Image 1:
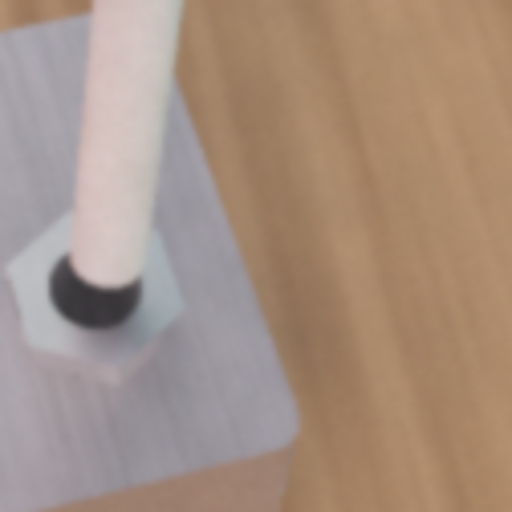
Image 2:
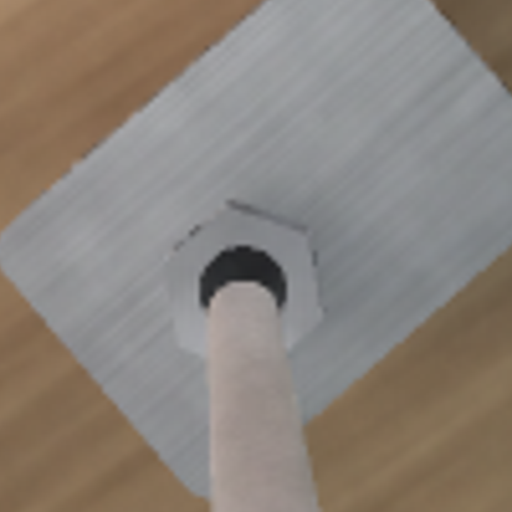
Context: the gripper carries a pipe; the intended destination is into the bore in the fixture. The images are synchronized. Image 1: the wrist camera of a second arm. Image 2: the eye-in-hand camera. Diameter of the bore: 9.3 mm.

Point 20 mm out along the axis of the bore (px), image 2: (226,347)
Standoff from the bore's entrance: 6.2 mm

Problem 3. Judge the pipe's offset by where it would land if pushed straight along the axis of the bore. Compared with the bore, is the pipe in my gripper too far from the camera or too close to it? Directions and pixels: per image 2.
It's too far from the camera.

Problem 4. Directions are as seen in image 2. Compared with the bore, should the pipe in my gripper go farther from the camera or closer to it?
It should go closer to the camera.
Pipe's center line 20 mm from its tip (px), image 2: (249,378)
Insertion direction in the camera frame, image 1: [-0.01, 0.65, 0.76]
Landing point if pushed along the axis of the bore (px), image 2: (247,300)
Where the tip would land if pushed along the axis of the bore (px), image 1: (106,287)

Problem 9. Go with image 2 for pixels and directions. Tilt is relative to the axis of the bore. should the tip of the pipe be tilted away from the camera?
no

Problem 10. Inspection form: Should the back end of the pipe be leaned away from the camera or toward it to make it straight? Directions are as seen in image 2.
The back end should be leaned 2° away from the camera.
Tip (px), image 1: (108,254)

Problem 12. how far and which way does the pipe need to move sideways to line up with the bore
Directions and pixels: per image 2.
0.7 mm left

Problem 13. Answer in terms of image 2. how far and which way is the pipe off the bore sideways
0.7 mm right
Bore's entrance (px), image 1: (95,286)
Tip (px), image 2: (242,316)
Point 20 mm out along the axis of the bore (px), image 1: (100,176)
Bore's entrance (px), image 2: (242,290)
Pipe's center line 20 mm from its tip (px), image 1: (124,120)
